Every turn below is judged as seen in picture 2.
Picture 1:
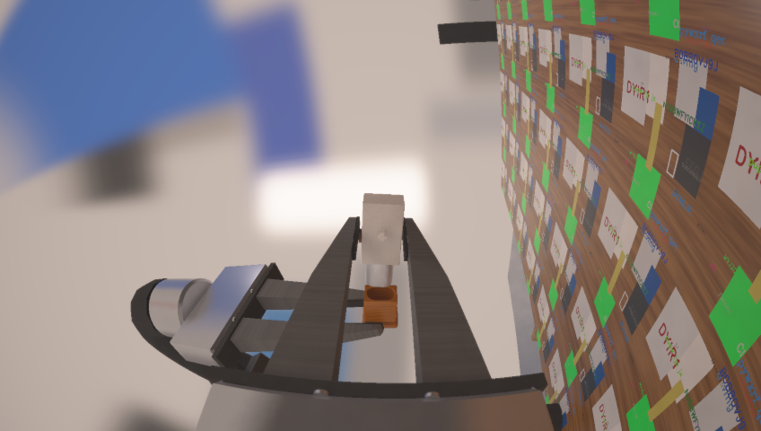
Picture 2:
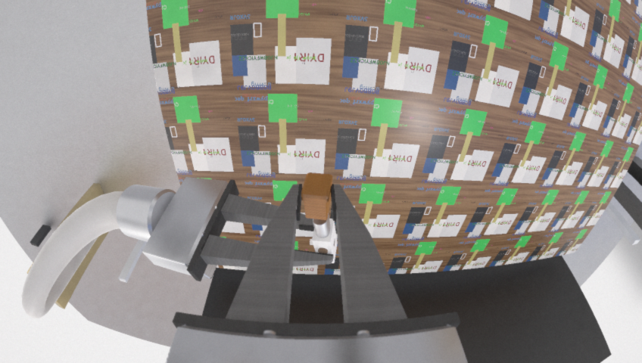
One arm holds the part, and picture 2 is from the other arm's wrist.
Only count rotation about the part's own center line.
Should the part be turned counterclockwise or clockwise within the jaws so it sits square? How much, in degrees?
0°
